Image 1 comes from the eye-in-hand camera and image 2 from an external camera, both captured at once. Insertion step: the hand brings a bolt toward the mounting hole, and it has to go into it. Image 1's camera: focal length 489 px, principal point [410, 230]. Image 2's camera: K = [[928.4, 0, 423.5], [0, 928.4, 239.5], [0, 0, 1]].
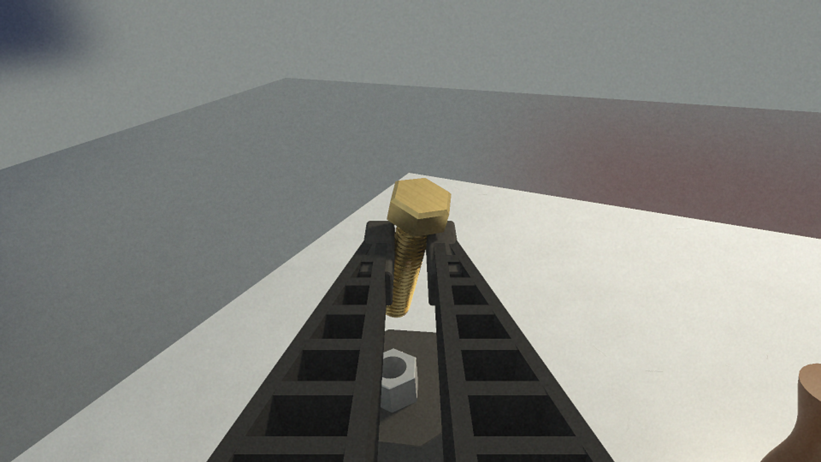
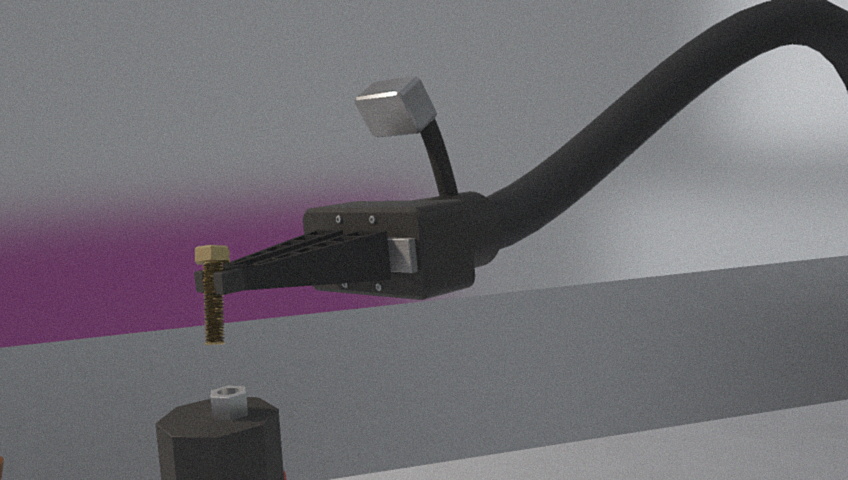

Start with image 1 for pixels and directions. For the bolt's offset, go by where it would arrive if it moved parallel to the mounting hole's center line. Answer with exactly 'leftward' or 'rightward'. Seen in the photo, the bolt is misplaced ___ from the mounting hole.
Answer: rightward
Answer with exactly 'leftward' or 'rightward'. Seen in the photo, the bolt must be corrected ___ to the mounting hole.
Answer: leftward
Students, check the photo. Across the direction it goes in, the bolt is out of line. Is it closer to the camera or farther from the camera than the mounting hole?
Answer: Farther
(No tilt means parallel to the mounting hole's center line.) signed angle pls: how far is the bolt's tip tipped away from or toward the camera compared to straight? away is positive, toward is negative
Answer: +14°
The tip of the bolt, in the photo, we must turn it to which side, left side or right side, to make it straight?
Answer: right
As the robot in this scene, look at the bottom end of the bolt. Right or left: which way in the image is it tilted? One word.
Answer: left
